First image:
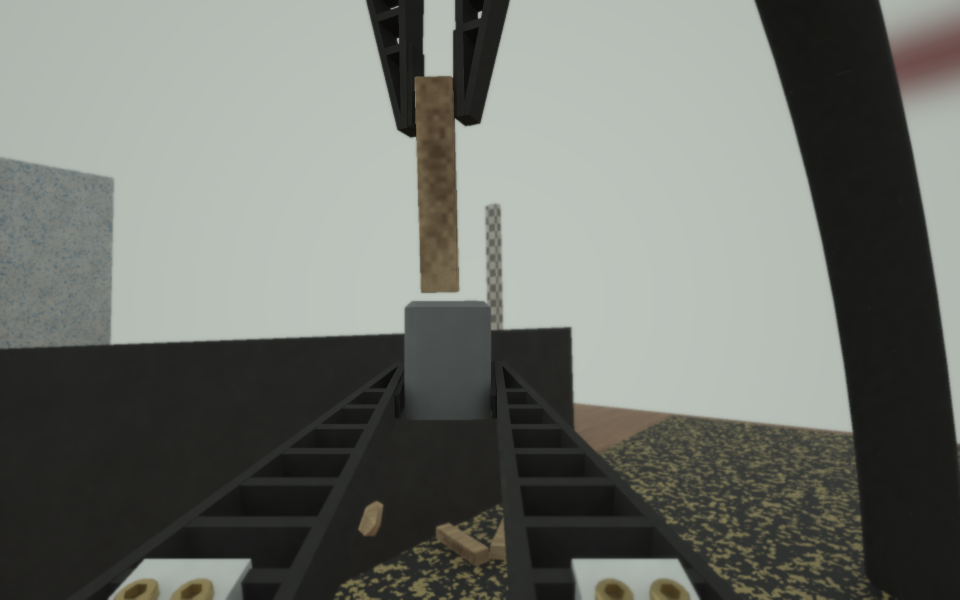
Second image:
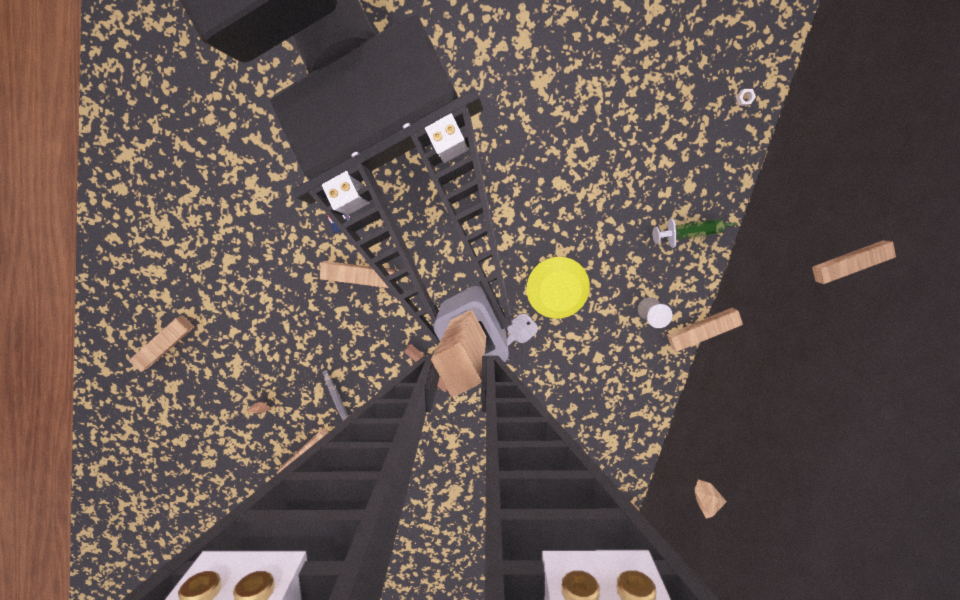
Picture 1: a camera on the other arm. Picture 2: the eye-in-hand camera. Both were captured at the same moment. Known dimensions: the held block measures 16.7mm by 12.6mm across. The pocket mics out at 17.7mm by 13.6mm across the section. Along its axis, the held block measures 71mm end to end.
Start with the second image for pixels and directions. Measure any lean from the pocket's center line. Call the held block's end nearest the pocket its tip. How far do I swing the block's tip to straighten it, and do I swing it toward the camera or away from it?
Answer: 6°, toward the camera

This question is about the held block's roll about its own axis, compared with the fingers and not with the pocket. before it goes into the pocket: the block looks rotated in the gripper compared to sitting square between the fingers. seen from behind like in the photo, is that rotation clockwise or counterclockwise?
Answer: counterclockwise

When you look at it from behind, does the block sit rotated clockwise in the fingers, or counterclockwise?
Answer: counterclockwise

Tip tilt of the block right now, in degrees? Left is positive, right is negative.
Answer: -2°

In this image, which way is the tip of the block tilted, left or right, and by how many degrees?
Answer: Right, 2 degrees

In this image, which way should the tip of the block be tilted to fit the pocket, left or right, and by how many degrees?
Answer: Left, 2 degrees

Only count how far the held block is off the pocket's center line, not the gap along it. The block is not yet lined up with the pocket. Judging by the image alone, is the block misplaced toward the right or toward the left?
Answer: Toward the left

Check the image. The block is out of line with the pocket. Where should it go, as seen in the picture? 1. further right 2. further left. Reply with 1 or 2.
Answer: 1

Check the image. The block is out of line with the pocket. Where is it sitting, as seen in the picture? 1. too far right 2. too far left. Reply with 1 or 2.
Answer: 2

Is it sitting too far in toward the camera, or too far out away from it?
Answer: Too far in toward the camera
